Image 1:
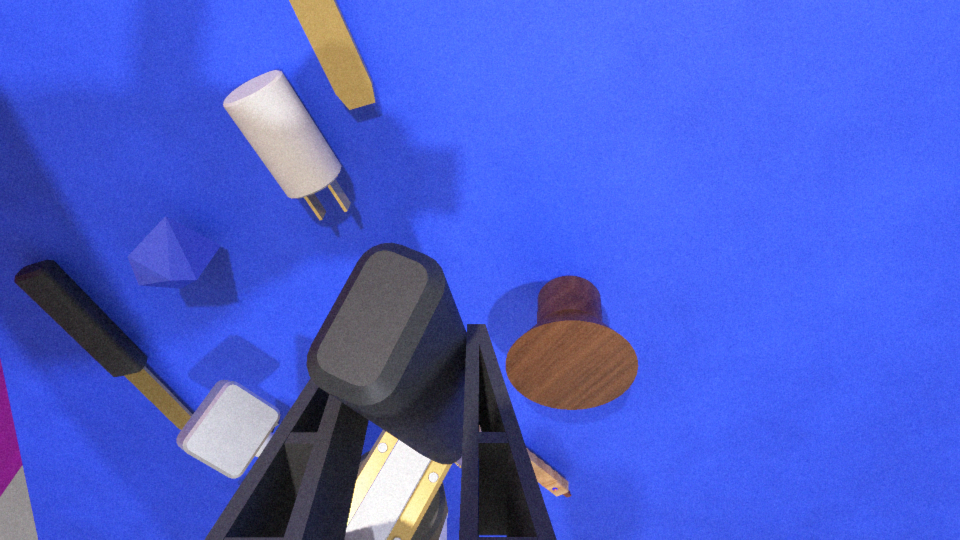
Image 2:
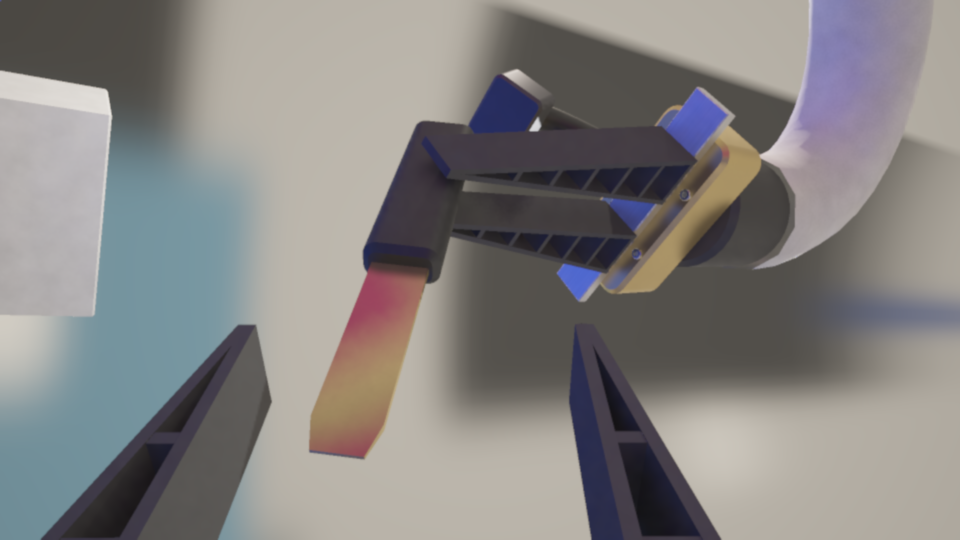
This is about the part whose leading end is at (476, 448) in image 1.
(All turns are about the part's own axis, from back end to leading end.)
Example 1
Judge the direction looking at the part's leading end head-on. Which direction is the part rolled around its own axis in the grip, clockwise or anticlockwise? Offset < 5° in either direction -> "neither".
anticlockwise
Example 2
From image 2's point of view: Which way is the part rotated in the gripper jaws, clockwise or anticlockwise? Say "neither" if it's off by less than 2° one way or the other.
anticlockwise
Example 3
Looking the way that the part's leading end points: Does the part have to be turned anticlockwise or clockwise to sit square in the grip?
anticlockwise
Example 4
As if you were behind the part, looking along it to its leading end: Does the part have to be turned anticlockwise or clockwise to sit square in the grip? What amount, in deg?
anticlockwise, 25°
